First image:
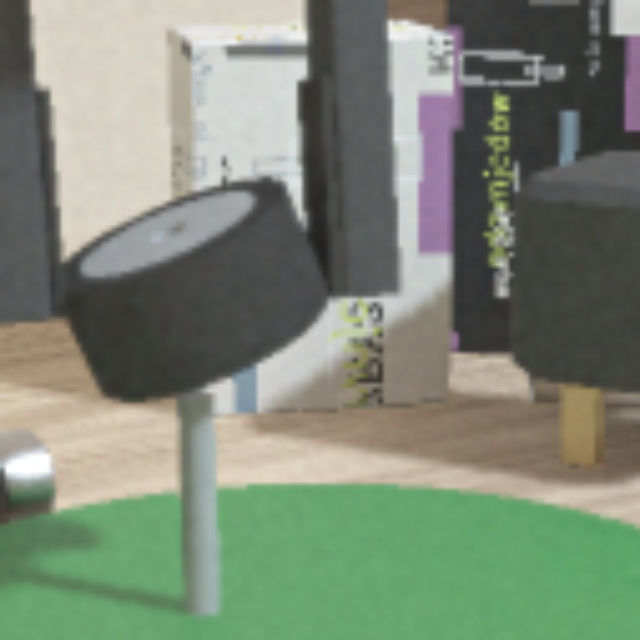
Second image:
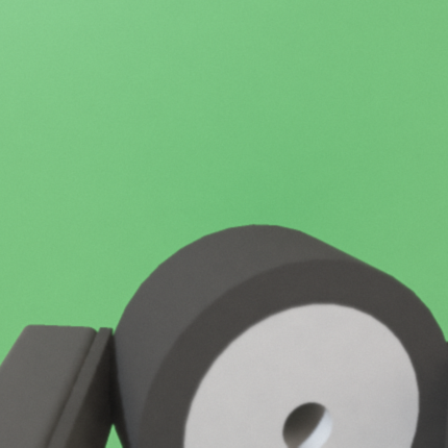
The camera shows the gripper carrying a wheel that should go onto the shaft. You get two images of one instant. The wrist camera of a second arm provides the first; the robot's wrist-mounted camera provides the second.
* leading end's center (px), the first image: (215, 344)
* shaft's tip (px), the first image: (195, 395)
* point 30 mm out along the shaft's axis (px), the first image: (189, 169)
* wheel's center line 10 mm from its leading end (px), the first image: (186, 276)
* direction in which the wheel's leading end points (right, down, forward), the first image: [0.36, 0.85, 0.37]
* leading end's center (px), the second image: (246, 362)
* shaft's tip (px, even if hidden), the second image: (268, 348)
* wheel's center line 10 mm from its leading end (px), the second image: (281, 399)
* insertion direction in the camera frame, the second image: [0.06, -0.16, 0.99]
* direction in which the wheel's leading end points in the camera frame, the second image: [-0.31, -0.17, 0.93]
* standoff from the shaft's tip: 7.0 mm
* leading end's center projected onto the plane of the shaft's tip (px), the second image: (247, 341)
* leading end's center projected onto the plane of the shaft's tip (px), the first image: (216, 395)
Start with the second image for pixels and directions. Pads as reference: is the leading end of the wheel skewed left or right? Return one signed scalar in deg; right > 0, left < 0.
-21
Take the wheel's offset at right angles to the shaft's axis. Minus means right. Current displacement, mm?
2.7 mm
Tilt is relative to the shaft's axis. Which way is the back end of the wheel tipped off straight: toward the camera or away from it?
The back end is tipped away from the camera.
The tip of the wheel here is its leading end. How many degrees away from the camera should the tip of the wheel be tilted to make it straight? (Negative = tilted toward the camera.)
2°
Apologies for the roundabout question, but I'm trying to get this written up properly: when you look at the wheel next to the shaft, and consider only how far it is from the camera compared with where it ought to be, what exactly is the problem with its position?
It's too close to the camera
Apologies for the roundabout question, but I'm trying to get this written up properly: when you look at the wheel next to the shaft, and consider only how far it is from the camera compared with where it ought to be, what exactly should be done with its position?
Move it farther from the camera
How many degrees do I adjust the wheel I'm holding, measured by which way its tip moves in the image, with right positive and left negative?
21°
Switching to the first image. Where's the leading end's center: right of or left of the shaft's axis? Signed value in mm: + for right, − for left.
+2.8
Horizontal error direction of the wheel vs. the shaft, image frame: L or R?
R
